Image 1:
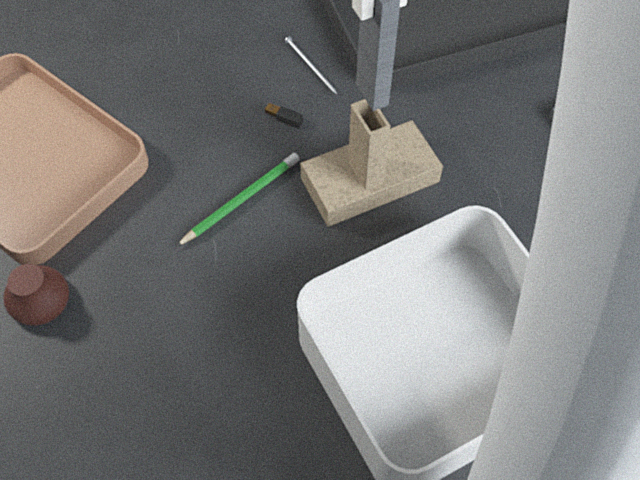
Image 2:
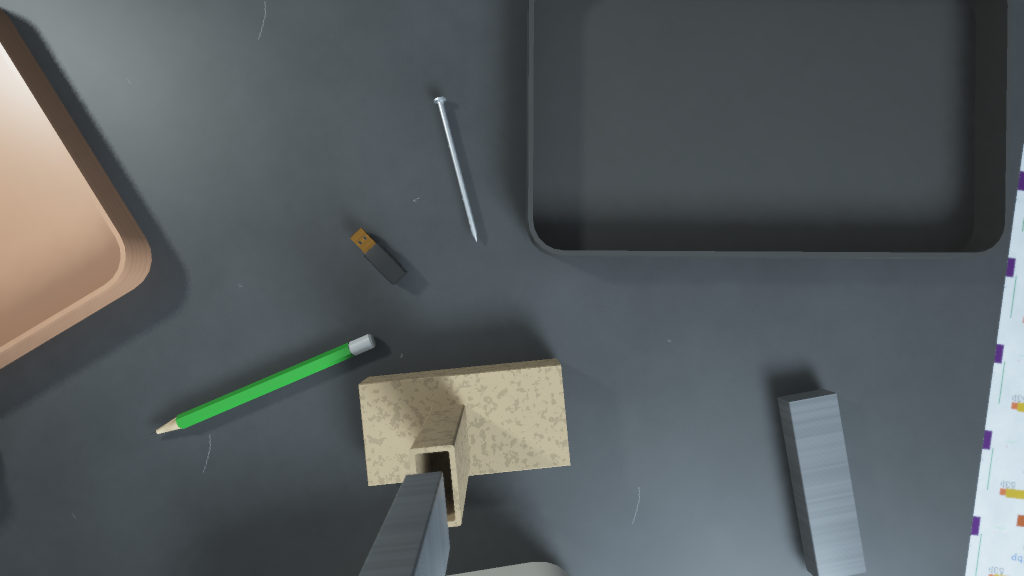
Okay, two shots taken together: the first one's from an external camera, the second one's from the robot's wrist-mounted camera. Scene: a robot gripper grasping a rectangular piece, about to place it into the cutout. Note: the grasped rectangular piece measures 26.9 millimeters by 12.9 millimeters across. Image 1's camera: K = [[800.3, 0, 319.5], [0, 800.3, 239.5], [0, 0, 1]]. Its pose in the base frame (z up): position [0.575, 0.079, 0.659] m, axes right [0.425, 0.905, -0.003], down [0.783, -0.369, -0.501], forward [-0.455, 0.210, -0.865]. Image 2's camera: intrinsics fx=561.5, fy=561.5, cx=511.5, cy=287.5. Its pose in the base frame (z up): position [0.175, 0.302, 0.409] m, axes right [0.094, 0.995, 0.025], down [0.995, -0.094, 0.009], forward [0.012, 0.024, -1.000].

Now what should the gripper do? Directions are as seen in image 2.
It's lined up and straight, so push it straight in.
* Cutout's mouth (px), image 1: (370, 115)
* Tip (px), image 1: (372, 94)
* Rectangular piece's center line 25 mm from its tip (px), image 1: (374, 70)
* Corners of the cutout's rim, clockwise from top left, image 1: (354, 105), (370, 99), (387, 125), (370, 132)
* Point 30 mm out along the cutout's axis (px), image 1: (372, 88)
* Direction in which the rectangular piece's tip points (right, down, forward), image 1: [0.00, 0.51, 0.86]
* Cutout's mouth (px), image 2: (435, 487)
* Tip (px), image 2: (427, 512)
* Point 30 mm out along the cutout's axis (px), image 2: (425, 520)
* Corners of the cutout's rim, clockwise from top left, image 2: (414, 454), (448, 450), (455, 520), (421, 524)
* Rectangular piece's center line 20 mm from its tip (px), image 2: (419, 538)
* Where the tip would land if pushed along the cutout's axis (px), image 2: (435, 487)
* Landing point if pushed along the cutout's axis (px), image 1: (370, 115)
